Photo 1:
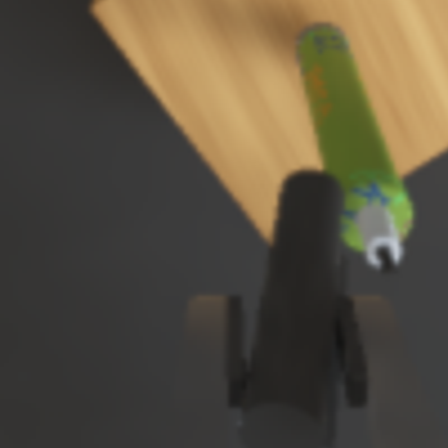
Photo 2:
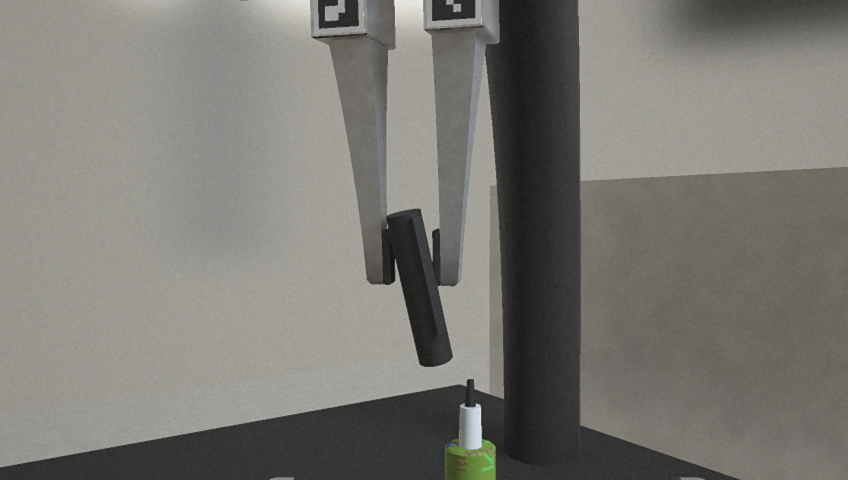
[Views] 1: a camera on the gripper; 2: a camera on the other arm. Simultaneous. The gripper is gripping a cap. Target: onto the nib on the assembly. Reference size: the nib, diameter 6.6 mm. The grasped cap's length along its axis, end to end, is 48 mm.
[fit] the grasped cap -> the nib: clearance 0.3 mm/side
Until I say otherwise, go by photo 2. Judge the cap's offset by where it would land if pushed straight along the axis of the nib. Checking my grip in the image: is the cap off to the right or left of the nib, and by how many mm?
Left, 10.3 mm

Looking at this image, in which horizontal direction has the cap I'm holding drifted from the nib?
To the left.

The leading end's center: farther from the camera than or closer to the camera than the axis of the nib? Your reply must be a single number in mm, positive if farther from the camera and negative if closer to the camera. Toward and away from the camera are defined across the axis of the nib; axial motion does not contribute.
+18.7

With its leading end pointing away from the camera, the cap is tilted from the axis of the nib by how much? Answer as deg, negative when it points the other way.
+8.4

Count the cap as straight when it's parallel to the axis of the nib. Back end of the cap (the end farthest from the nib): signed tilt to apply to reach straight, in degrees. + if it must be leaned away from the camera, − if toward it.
8.4°

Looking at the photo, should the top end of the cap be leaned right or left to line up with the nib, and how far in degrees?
Right, 11.9°

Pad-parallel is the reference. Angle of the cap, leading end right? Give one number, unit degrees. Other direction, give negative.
+9.8

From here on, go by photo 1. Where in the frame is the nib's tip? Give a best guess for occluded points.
x=390, y=275

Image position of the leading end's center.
x=312, y=193

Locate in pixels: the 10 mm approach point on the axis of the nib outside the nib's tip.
x=400, y=309

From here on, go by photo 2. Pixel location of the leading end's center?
x=436, y=360

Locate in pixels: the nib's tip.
x=470, y=379

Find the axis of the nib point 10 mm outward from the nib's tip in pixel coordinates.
x=470, y=345

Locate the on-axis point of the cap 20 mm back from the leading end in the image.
x=422, y=300

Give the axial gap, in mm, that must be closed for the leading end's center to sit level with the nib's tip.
1.4 mm

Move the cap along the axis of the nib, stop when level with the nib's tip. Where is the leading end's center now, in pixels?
x=436, y=365

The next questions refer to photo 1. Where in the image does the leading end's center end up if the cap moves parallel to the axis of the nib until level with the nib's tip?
x=311, y=189
